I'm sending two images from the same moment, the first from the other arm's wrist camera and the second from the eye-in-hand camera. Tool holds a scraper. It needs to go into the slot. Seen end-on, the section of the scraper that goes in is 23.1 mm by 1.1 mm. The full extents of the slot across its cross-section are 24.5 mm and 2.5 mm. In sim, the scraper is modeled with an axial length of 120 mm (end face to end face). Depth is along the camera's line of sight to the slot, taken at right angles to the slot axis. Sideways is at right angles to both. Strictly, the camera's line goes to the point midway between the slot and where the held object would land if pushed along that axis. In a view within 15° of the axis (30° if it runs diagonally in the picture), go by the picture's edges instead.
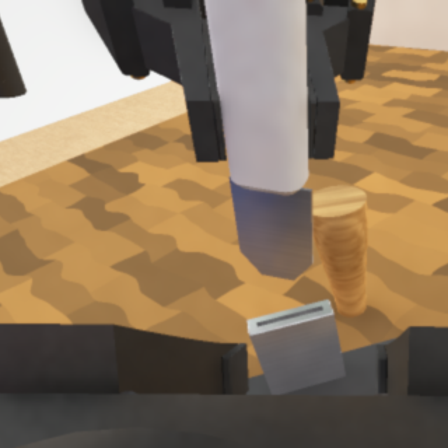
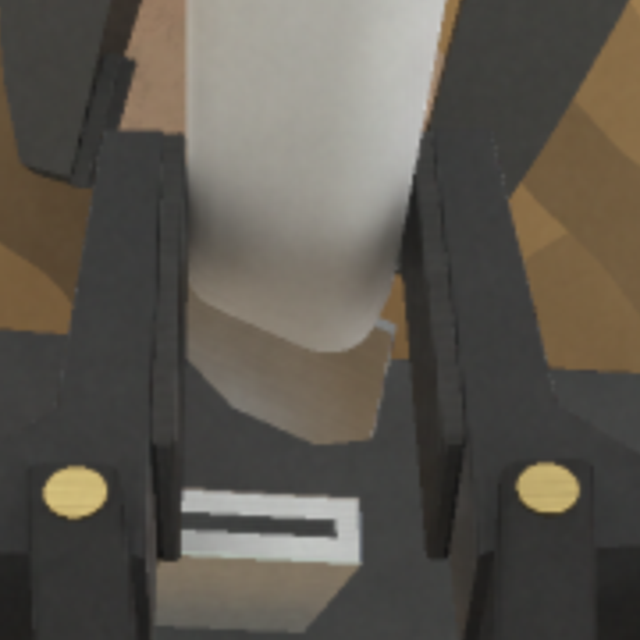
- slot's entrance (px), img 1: [290, 316]
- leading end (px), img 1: [278, 277]
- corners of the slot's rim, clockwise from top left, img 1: [256, 322], [322, 305], [323, 309], [256, 327]
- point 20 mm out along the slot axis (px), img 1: [277, 271]
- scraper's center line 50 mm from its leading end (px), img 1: [265, 115]
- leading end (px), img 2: [275, 424]
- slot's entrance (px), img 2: [241, 523]
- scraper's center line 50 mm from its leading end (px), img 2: [298, 186]
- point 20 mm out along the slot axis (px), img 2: [272, 470]
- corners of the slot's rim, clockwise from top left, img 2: [144, 508], [336, 519], [337, 538], [143, 527]
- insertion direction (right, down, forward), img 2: [-0.17, 0.52, 0.84]
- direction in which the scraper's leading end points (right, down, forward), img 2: [-0.02, 0.59, 0.81]
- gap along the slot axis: 21.4 mm
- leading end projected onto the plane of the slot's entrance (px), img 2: [241, 484]
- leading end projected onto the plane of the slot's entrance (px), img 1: [292, 325]
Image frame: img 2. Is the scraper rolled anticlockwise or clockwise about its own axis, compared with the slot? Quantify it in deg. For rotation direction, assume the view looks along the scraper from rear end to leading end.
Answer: clockwise, 27 deg
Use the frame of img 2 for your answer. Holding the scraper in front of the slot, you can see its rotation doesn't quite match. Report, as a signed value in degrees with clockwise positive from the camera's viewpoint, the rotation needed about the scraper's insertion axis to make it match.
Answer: -27 degrees
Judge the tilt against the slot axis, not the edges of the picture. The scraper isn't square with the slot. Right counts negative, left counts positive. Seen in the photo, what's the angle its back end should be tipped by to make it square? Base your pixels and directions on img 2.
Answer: -10°
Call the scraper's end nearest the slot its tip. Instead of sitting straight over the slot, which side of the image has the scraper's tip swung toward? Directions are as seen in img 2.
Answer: Right
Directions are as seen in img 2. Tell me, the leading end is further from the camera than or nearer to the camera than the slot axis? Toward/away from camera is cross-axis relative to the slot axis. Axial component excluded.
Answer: further
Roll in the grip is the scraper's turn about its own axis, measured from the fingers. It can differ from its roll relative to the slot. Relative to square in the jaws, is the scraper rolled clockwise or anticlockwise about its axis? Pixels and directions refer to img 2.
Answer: clockwise
